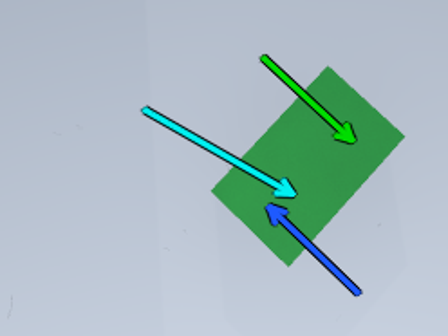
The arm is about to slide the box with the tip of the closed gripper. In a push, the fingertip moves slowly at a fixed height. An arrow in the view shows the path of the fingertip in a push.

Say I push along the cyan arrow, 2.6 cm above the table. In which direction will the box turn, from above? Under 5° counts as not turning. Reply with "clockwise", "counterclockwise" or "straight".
counterclockwise
